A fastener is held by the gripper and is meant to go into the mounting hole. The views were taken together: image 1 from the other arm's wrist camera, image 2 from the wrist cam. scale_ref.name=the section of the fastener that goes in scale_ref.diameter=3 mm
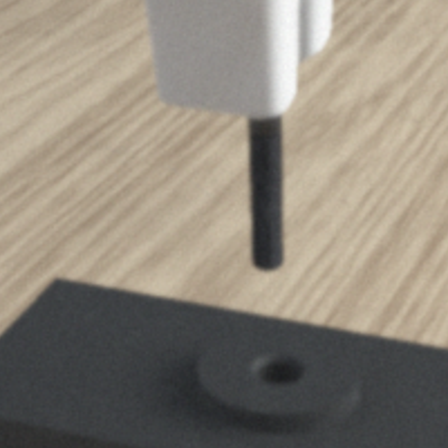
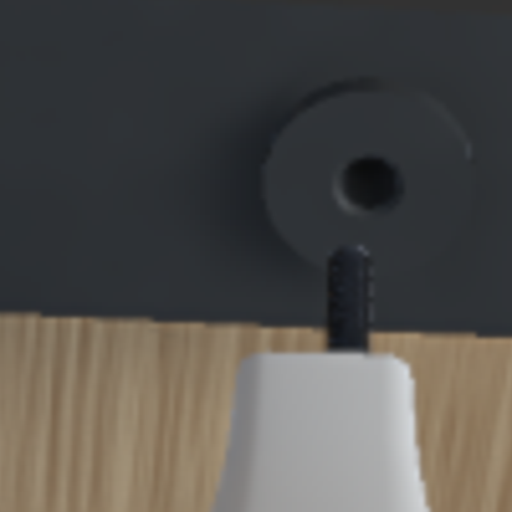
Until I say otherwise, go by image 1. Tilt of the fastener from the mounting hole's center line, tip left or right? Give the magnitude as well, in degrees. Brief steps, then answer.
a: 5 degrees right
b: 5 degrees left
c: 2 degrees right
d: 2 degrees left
Tip at (267, 263)
10 mm back along its center line: (266, 167)
If it were straight, that would be at (270, 159)
The difference has a component of 4.3 px left
At about 11.6 px/mm, that's 4.3 / 11.6 = 0.4 mm
Its back end leans asin(0.4 / 10) = 2° that way, so its tip points right
=> c
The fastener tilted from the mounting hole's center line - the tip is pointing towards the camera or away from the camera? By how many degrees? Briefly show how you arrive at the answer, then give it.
Tip at (267, 263)
10 mm back along its center line: (266, 167)
If it were straight, that would be at (270, 159)
The difference has a component of 6.4 px towards the camera
At about 4.67 px/mm, that's 6.4 / 4.67 = 1.4 mm
Its back end leans asin(1.4 / 10) = 8° that way, so its tip points away from the camera
=> 8 degrees away
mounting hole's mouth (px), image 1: (278, 369)
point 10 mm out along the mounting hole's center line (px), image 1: (281, 275)
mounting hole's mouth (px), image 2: (368, 186)
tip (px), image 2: (349, 261)
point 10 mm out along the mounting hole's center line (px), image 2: (368, 253)
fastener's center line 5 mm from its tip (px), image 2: (348, 307)
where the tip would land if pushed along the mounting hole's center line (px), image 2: (350, 185)
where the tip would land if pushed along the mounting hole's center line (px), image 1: (264, 367)
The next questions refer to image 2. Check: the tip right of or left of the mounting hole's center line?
left
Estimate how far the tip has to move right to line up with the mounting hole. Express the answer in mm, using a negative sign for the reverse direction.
1.3
